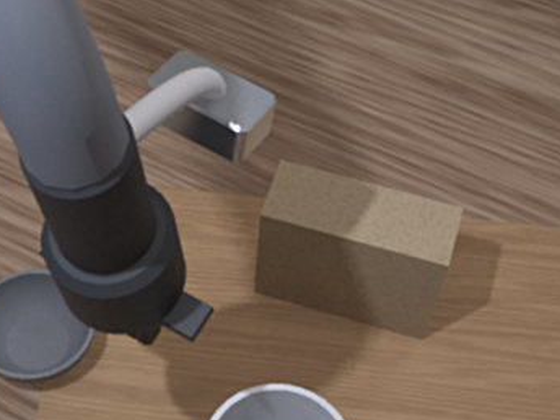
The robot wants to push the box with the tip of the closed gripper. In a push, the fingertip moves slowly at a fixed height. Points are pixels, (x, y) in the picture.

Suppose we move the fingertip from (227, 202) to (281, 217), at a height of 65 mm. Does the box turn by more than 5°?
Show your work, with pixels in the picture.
In the picture, it goes mostly right.
The center of mass is at (353, 252). Projected to the push's height, it's at (356, 237).
The push's line passes through the center of mass.
Pushing right, through the center of mass, slides it with almost no turn.
Answer: No.
